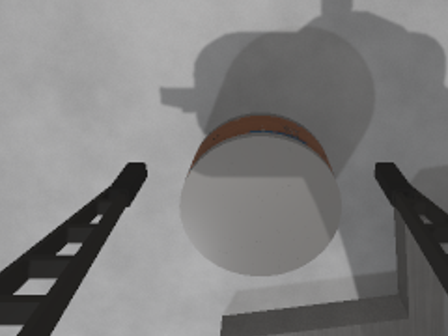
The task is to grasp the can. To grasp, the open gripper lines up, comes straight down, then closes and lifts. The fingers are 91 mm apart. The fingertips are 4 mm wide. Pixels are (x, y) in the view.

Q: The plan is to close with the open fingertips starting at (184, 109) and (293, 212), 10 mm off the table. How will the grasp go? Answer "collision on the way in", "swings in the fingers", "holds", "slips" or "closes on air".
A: collision on the way in
